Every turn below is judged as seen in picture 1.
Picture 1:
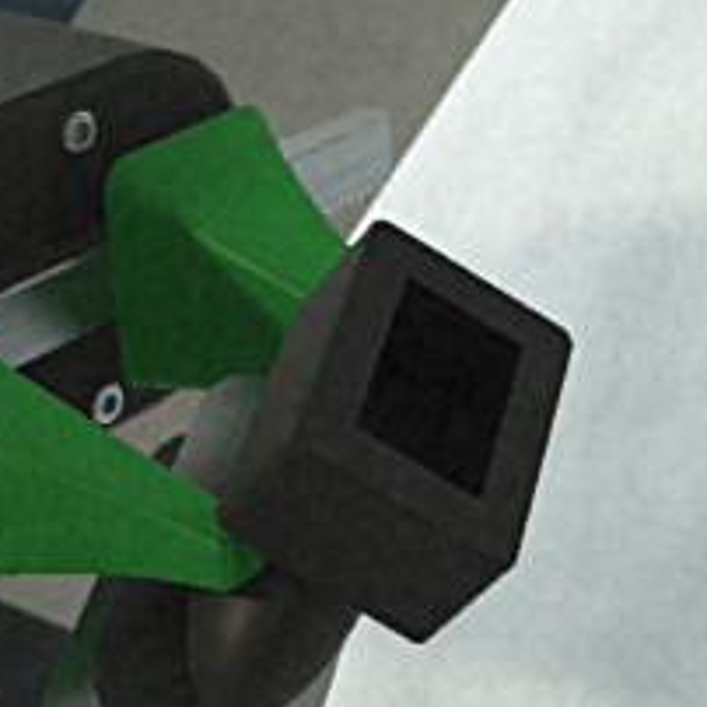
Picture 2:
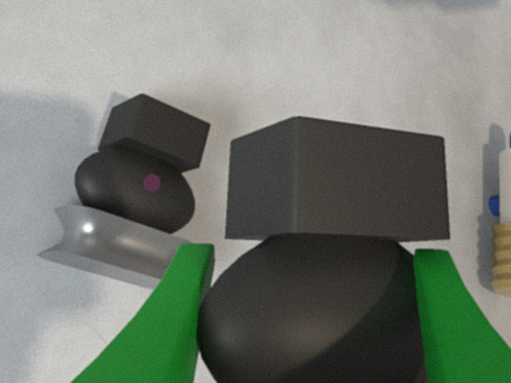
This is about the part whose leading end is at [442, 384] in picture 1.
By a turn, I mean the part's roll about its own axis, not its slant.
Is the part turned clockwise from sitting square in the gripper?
no
